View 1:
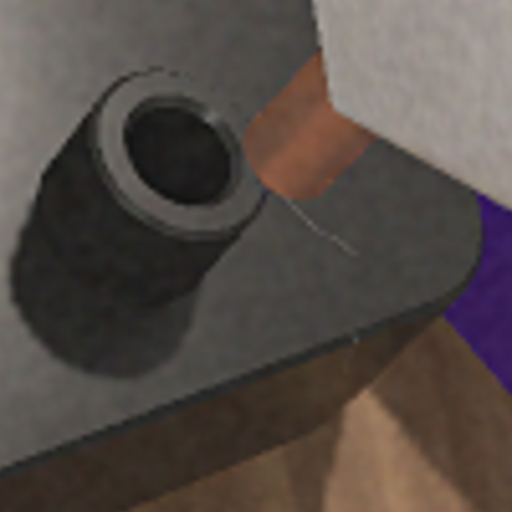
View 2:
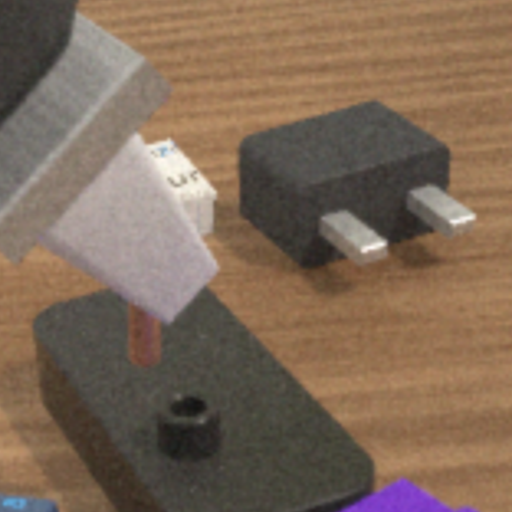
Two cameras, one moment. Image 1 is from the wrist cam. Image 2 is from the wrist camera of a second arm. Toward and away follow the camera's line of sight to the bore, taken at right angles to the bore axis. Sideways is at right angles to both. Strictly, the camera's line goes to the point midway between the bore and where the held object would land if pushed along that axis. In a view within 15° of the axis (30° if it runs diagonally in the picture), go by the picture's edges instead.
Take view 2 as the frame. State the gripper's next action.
Tilt the gripped round peg's top 3° to the left and 7° further from the camera, pivoting on its tip. Move the gripped round peg 7 mm to the right. Then guide it straight in.
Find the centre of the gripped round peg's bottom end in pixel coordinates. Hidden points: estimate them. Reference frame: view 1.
(278, 165)
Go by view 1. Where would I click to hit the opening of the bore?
(184, 150)
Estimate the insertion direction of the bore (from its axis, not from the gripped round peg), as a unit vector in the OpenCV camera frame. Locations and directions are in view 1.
[-0.48, 0.56, 0.67]
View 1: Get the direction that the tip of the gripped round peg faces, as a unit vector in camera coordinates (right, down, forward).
[-0.56, 0.59, 0.58]
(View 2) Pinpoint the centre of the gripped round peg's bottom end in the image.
(145, 360)
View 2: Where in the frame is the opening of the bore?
(187, 405)
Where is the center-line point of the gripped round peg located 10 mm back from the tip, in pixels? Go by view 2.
(145, 312)
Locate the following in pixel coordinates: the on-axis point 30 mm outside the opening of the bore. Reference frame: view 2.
(179, 250)
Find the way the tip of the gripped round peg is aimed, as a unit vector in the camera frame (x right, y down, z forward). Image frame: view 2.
[0.06, 0.69, 0.72]
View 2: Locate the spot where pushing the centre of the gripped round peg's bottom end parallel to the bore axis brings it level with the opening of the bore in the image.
(148, 407)
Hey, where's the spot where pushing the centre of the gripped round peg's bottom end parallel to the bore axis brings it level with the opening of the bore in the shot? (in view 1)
(199, 256)
